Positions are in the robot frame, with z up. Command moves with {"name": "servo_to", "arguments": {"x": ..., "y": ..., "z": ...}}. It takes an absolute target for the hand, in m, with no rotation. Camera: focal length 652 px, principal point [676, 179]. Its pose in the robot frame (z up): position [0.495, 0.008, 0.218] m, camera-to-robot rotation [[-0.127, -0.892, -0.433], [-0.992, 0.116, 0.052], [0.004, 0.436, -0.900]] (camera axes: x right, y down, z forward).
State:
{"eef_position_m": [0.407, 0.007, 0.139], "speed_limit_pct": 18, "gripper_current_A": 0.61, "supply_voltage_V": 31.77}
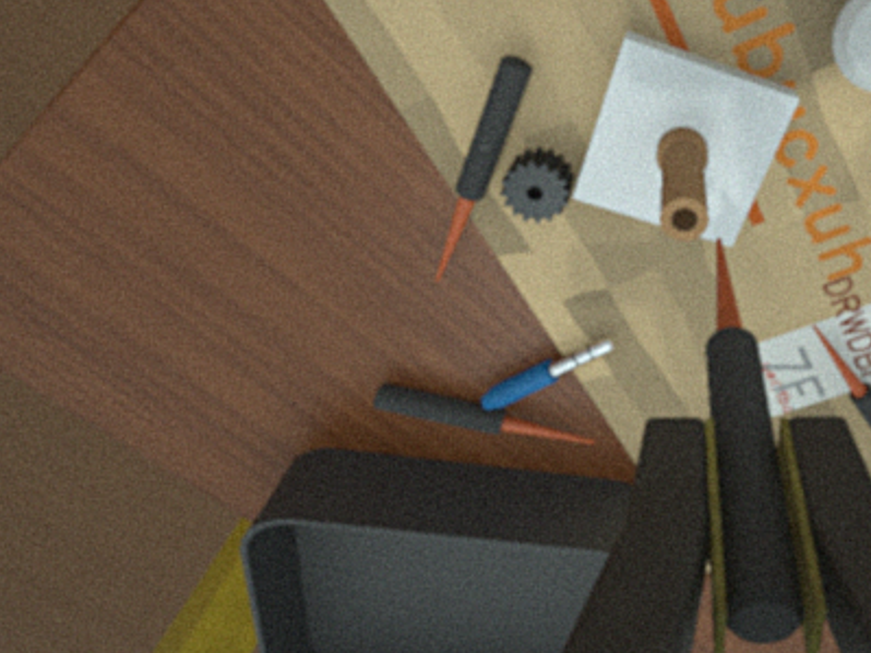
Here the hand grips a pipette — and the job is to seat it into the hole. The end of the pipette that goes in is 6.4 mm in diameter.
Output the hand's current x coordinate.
0.407 m

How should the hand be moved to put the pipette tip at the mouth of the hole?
{"name": "servo_to", "arguments": {"x": 0.407, "y": 0.016, "z": 0.127}}

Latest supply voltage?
31.77 V
